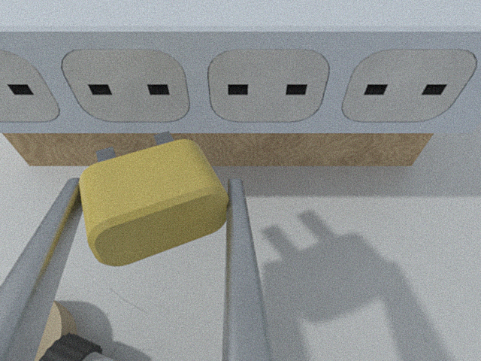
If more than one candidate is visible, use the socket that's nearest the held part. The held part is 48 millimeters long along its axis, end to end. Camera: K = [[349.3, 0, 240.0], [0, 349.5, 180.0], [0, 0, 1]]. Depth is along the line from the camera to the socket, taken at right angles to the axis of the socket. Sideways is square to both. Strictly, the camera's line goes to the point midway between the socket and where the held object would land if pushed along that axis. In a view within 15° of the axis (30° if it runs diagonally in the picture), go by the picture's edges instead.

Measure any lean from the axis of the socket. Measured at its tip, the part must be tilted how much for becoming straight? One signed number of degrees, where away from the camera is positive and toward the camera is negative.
-22°

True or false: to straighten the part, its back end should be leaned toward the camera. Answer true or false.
false

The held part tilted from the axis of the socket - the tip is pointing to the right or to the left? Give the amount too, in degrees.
16° left

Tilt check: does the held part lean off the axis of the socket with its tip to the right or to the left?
left

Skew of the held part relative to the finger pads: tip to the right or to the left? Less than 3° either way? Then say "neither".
left

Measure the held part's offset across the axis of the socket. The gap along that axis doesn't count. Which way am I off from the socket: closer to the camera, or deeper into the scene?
Deeper into the scene.

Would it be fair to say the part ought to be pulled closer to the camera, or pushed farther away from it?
pulled

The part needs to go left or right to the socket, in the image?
Left
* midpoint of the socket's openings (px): [129, 89]
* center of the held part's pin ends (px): [134, 144]
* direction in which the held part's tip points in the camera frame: [-0.40, -0.61, 0.68]
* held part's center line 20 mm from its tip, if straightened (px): [124, 187]
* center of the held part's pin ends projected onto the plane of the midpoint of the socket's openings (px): [140, 117]
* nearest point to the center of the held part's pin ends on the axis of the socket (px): [122, 116]
